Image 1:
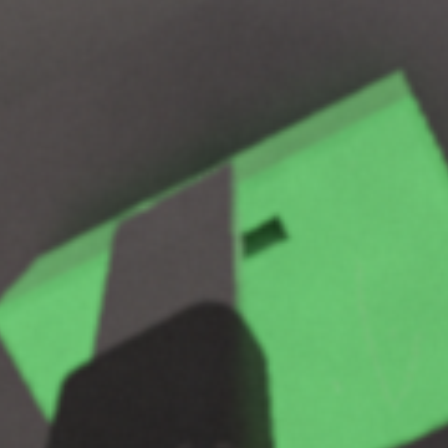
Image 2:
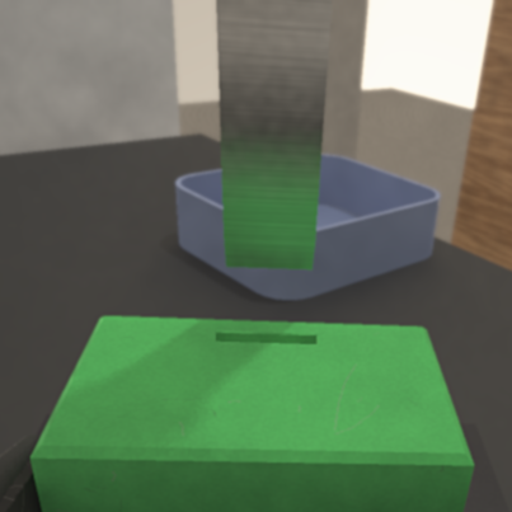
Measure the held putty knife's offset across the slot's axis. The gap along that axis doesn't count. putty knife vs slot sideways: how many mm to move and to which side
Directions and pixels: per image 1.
6.0 mm, right
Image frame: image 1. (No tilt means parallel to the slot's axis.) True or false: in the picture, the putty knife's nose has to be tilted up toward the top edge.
False
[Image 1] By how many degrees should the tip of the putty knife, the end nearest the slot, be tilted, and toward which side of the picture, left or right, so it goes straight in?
4° to the right
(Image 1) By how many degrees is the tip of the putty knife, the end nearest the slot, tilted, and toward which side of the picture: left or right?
4° to the left
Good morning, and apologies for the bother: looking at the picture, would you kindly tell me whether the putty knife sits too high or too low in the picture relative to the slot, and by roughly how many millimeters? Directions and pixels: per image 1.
Too high, by 11.7 mm
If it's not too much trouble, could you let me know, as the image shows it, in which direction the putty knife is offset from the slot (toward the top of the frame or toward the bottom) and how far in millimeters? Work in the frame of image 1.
Toward the top of the frame, 11.7 mm
